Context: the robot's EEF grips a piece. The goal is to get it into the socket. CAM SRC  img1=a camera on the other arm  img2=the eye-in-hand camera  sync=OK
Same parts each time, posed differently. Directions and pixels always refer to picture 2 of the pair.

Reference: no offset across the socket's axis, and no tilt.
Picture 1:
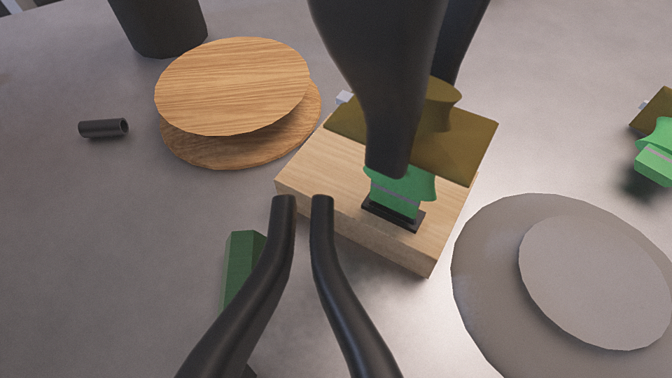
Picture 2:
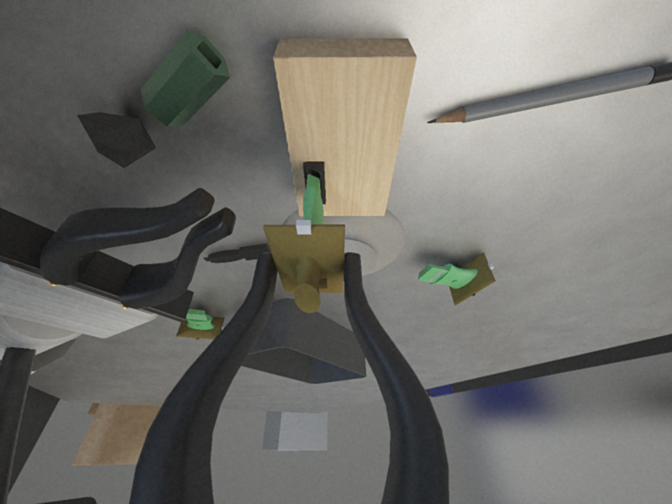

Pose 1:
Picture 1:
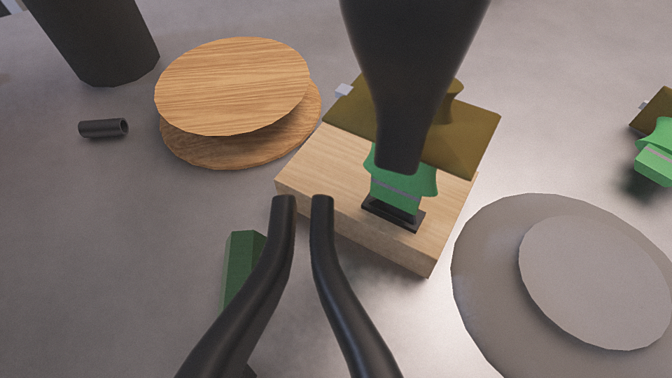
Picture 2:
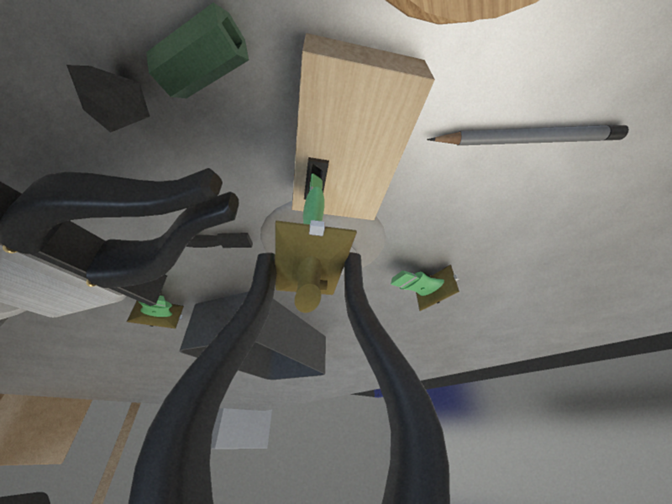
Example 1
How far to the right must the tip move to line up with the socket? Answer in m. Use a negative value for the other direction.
0.000
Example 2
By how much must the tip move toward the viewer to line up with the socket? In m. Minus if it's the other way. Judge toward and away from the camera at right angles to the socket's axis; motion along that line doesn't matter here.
0.000
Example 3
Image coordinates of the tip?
(315, 190)
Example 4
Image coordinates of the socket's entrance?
(315, 182)

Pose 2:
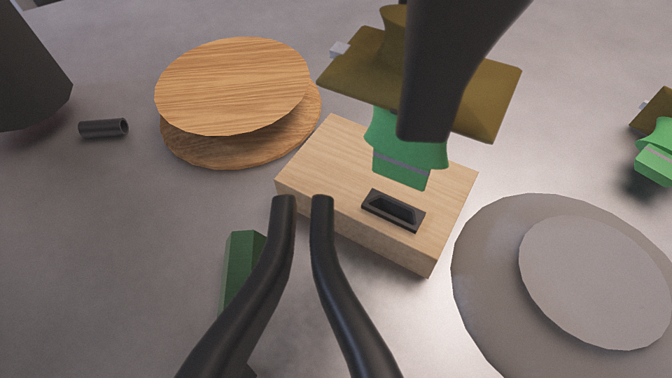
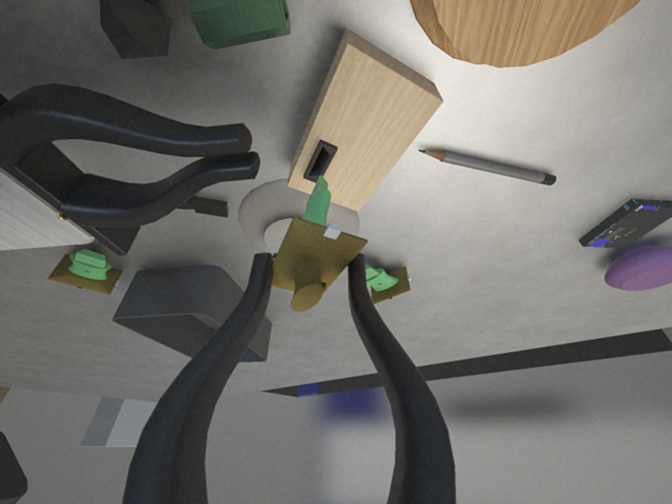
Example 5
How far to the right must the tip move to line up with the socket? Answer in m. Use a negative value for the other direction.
0.000
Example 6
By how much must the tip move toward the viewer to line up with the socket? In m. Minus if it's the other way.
0.000
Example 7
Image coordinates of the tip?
(317, 191)
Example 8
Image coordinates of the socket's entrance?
(319, 164)

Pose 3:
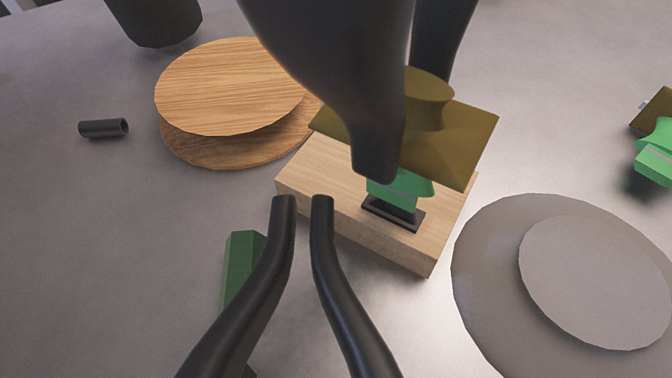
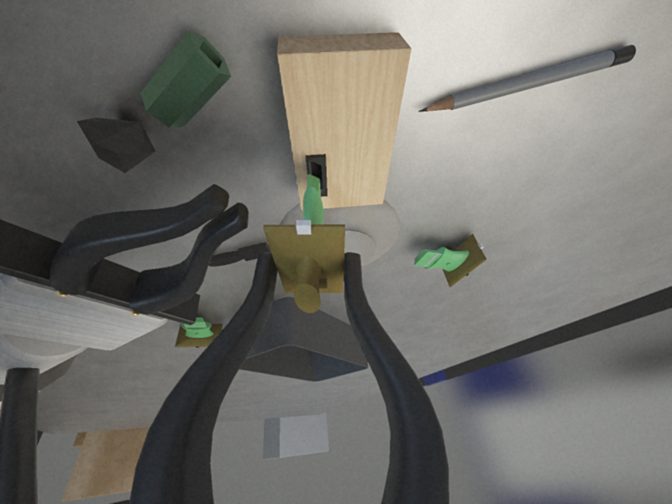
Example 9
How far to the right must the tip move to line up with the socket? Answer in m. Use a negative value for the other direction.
0.002
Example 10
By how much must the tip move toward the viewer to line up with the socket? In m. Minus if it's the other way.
-0.001
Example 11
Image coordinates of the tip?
(314, 190)
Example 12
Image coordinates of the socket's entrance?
(317, 178)
